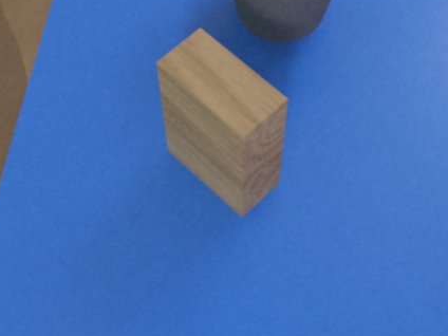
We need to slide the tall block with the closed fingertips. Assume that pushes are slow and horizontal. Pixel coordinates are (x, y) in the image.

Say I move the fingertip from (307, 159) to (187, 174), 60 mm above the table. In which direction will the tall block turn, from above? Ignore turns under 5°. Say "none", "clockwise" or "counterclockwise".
clockwise
